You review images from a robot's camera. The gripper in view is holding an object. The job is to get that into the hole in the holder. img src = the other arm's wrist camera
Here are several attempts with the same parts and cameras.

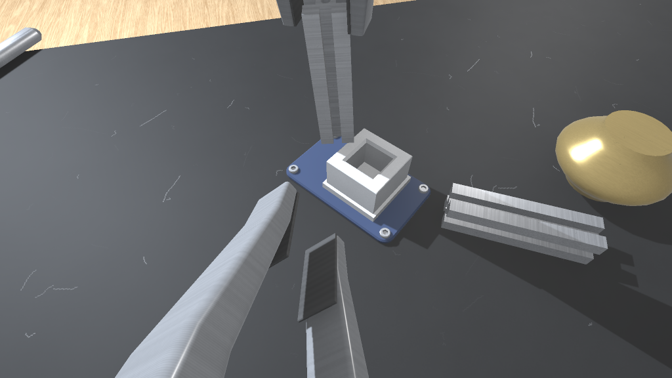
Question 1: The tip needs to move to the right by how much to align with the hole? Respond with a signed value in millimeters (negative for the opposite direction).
20.6

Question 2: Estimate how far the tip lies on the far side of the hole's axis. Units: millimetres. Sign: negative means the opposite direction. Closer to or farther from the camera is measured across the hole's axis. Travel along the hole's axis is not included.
19.7
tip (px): [337, 131]
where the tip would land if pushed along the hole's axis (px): [337, 132]

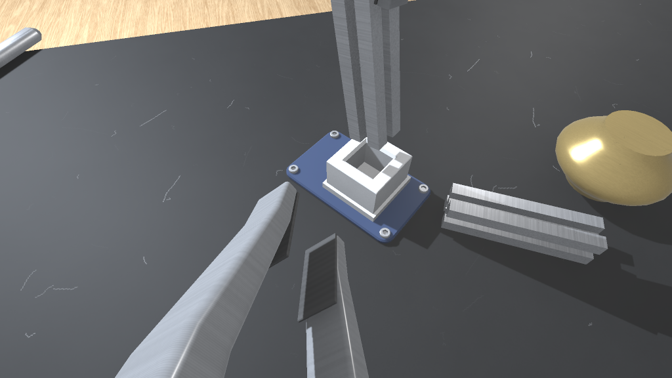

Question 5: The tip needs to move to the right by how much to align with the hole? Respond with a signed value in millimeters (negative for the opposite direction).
-1.2

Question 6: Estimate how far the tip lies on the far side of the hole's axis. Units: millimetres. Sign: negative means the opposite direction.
2.4
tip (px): [375, 134]
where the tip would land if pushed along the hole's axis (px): [372, 155]

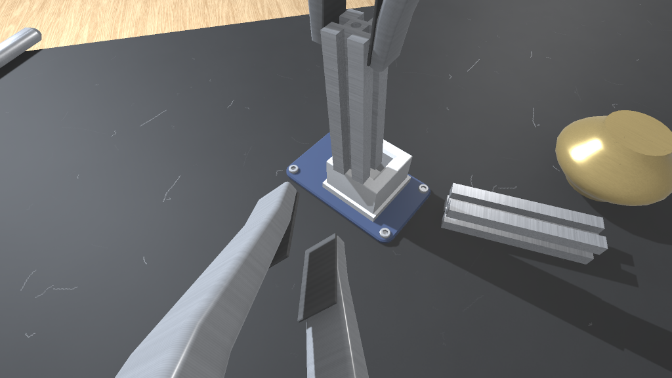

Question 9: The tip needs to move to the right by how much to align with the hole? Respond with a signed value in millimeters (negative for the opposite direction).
6.5

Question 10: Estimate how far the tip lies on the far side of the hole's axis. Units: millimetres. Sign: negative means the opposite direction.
-9.1
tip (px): [357, 165]
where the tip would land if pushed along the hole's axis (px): [357, 169]

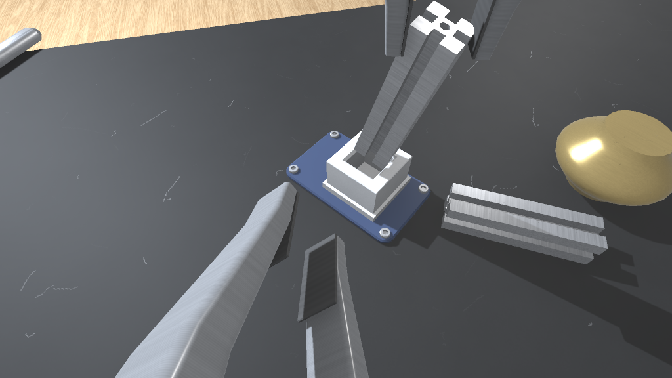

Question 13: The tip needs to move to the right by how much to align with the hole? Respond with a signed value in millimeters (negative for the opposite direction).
-3.5

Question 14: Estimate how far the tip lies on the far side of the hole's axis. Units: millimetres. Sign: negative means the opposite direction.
-0.3
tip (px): [377, 148]
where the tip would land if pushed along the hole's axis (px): [375, 159]

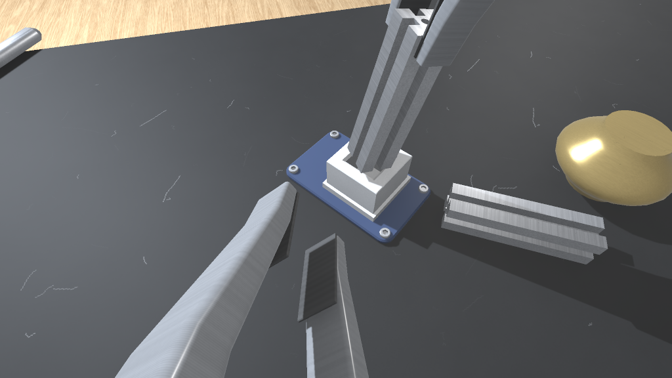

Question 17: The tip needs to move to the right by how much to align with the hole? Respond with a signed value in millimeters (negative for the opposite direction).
0.5

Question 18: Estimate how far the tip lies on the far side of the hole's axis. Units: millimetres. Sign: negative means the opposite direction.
-1.7
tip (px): [369, 157]
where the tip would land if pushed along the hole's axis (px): [368, 160]

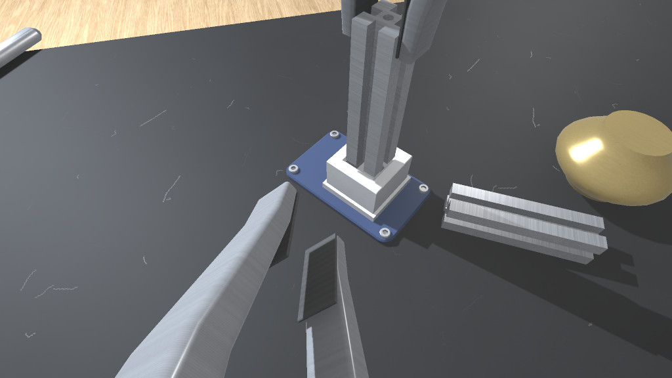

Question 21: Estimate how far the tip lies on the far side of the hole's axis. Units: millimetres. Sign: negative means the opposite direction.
-4.9
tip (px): [370, 158]
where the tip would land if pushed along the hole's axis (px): [369, 164]

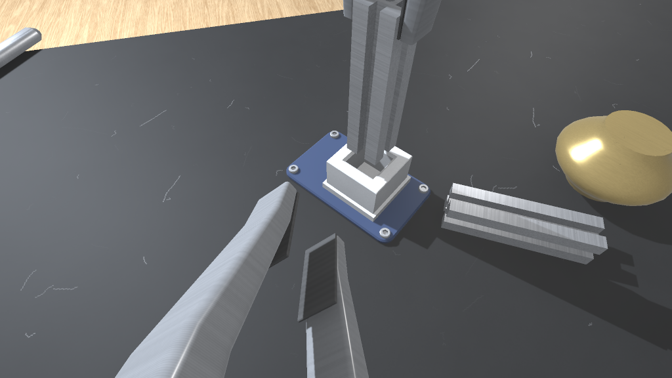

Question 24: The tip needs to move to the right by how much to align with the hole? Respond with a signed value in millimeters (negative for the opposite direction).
0.0

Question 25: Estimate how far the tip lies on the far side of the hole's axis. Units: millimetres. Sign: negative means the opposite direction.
0.0
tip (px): [371, 146]
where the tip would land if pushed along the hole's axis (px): [369, 158]

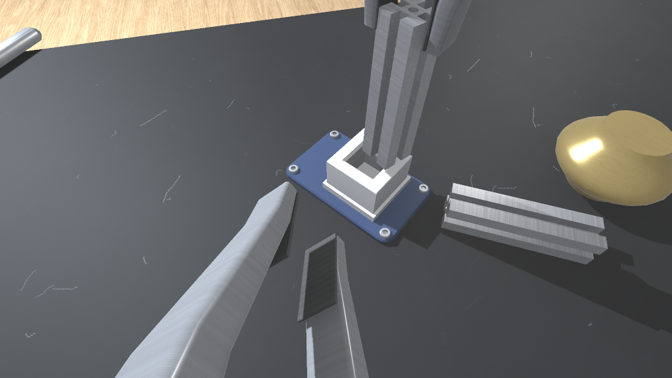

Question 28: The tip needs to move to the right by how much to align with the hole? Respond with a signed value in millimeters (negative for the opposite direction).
-8.9

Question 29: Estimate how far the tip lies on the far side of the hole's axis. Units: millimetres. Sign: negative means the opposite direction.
2.9
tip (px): [386, 152]
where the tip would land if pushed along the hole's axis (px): [385, 156]
